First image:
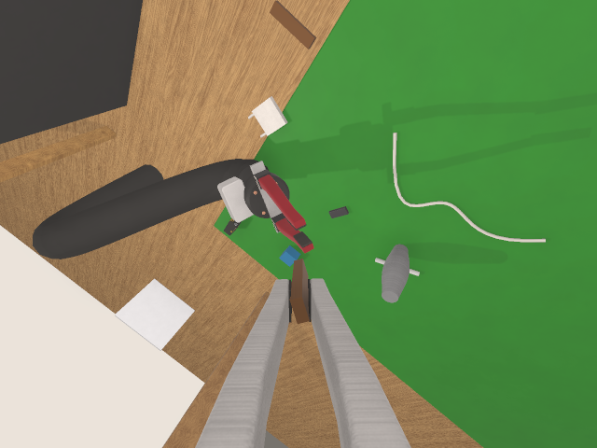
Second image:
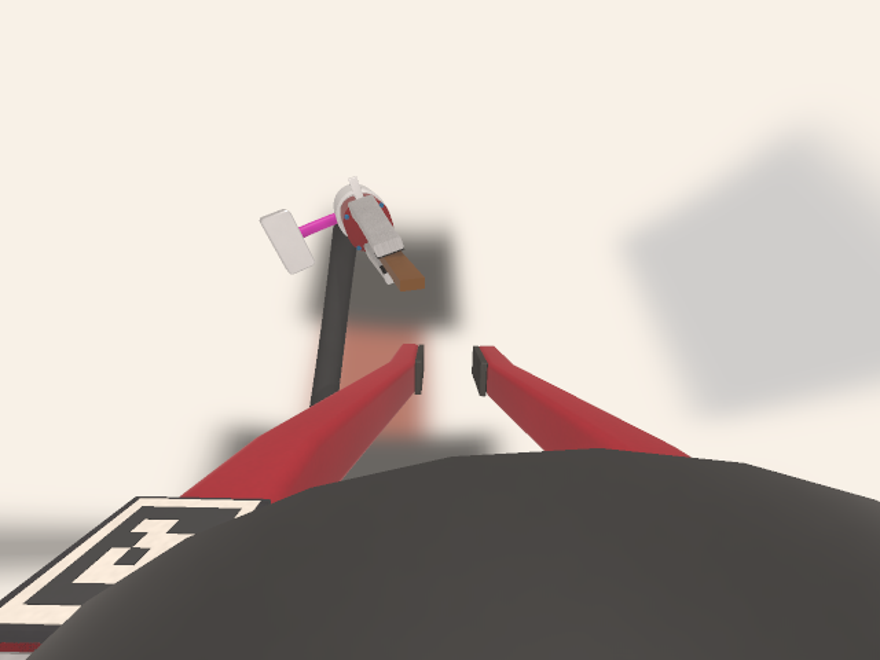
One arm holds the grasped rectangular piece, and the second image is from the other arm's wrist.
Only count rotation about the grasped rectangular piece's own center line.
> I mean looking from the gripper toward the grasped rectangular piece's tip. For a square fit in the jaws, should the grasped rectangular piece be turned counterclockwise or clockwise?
Clockwise
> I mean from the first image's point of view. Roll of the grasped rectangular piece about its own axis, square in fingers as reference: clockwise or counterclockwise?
Counterclockwise
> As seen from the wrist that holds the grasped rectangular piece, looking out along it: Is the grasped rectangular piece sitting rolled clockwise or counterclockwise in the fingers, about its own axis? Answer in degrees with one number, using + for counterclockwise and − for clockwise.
15
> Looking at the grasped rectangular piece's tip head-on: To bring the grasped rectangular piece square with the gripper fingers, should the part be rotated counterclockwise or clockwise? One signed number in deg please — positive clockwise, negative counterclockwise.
-15
